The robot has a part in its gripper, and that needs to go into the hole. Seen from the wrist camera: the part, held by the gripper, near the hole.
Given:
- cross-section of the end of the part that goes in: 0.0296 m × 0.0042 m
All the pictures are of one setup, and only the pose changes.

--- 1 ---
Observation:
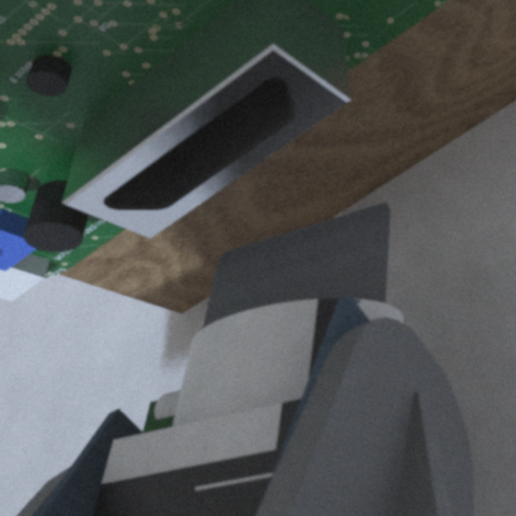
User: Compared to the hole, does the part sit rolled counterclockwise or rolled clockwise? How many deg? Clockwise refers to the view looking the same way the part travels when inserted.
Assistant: Clockwise, 8°

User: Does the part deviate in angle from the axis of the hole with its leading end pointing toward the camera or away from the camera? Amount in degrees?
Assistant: Toward, 8°

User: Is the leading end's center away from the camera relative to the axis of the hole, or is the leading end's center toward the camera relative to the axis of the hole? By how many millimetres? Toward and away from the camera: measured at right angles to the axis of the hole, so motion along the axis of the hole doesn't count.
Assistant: Away, 10.9 mm

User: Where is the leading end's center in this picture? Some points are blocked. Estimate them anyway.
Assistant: (309,233)

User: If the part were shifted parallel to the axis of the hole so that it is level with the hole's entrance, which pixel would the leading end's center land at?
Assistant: (308,204)

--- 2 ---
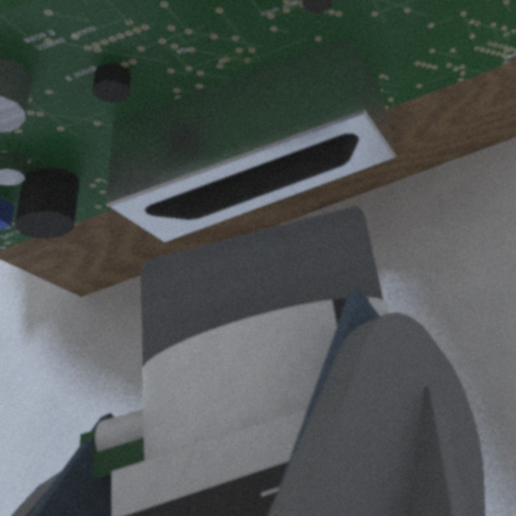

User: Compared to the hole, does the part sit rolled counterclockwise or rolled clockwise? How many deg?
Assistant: Clockwise, 13°

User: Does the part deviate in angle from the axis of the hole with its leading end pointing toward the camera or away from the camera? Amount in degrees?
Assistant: Toward, 5°

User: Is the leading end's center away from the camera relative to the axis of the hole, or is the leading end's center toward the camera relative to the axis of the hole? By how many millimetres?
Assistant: Away, 0.3 mm

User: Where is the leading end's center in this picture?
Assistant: (258,237)

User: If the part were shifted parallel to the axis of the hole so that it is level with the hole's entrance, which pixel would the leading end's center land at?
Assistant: (255,182)

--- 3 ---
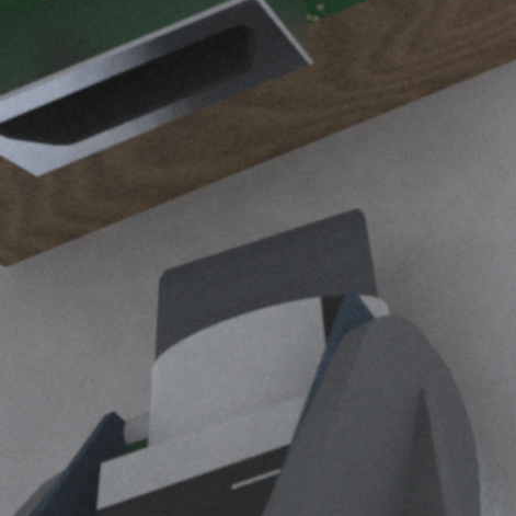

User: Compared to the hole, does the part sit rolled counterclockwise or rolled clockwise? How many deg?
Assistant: Clockwise, 7°

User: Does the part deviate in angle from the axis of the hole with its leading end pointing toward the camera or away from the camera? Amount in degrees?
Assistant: 0°

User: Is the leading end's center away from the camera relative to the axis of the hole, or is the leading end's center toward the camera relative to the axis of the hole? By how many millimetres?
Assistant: Away, 22.5 mm

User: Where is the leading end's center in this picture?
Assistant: (268,244)

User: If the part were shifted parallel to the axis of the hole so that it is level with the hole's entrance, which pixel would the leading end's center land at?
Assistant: (265,197)

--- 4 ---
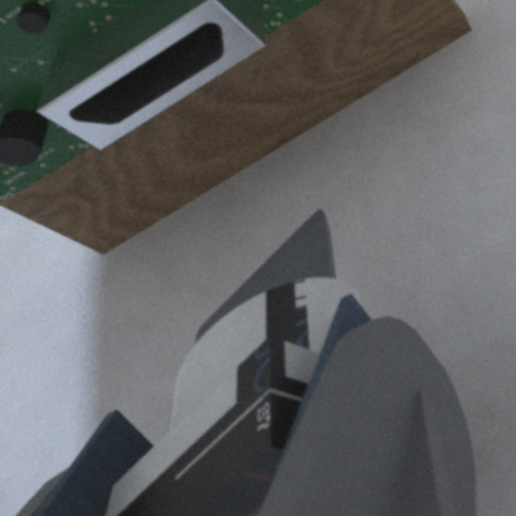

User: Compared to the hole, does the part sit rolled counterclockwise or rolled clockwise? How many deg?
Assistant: Counterclockwise, 13°

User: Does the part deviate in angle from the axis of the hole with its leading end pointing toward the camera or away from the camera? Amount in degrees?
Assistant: Away, 8°

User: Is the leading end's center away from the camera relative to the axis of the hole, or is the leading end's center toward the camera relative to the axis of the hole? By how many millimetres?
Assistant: Away, 3.2 mm

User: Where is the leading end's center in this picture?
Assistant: (268,274)

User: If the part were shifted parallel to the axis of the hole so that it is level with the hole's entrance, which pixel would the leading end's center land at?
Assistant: (261,98)
